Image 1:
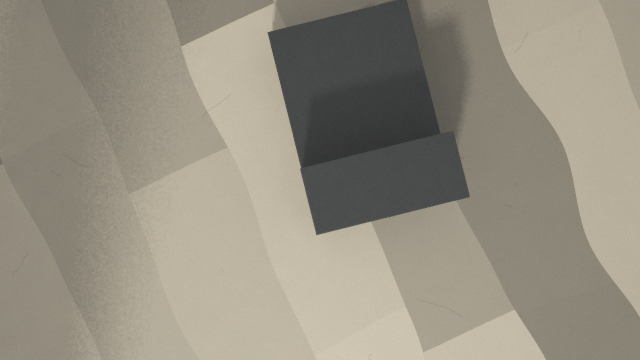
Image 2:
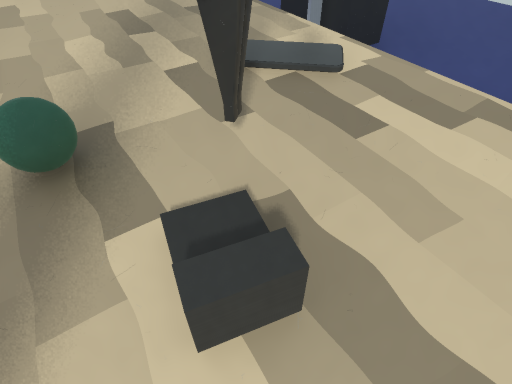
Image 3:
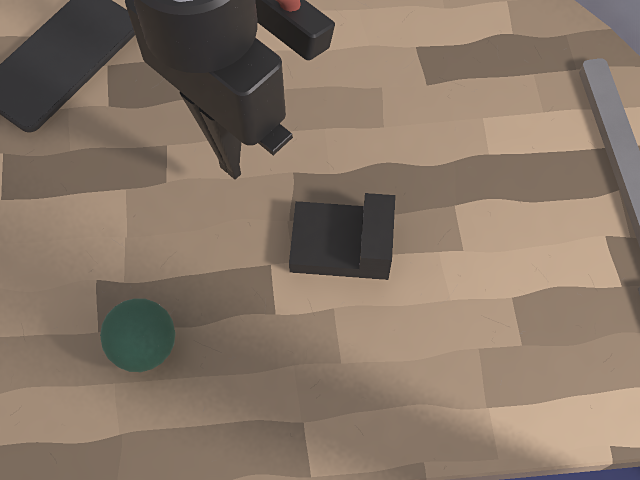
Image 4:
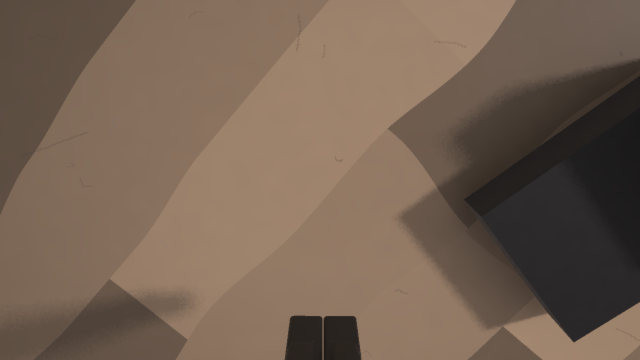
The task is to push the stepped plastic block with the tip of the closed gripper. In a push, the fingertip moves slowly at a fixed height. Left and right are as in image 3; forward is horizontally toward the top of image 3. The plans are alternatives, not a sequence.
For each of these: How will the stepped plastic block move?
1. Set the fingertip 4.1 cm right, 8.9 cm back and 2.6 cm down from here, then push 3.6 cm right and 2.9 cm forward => It slides, and turns clockwise by about 20° (seen from above).
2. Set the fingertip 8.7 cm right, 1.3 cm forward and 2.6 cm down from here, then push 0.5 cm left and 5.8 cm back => It slides, and turns counterclockwise by about 25° (seen from above).
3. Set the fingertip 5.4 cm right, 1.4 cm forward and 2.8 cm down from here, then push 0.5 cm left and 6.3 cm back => It slides, and turns counterclockwise by about 35° (seen from above).
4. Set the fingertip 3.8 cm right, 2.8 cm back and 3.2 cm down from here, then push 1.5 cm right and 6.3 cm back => It slides, and turns counterclockwise by about 15° (seen from above).
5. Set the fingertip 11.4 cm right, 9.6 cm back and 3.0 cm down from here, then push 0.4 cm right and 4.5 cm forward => It slides, and turns counterclockwise by about 30° (seen from above).
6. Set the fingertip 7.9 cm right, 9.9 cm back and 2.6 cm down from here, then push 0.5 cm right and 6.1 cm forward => It slides, and turns clockwise by about 40° (seen from above).
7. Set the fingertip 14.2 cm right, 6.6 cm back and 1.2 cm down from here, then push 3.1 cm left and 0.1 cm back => It slides, and turns clockwise by about 20° (seen from above).
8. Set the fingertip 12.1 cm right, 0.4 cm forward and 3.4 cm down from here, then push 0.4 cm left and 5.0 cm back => It slides, and turns clockwise by about 35° (seen from above).
